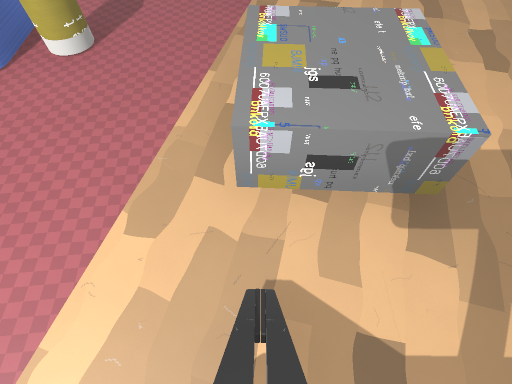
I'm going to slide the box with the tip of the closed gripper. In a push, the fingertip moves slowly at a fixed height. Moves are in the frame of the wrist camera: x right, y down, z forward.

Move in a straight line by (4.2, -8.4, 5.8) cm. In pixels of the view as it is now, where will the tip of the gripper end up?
(319, 142)

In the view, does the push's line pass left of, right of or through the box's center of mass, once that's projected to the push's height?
Through it

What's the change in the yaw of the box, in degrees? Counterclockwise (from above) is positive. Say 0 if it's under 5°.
0

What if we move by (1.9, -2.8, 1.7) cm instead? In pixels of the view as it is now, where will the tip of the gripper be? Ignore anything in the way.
(294, 230)

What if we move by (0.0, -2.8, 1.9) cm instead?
(259, 230)
